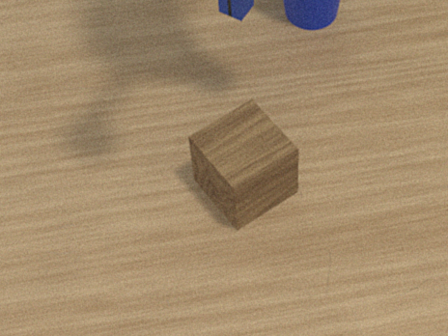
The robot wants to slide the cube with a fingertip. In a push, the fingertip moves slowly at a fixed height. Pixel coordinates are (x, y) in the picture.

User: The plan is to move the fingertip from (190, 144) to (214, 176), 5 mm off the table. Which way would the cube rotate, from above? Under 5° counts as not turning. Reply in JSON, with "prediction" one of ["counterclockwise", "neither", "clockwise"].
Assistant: {"prediction": "counterclockwise"}
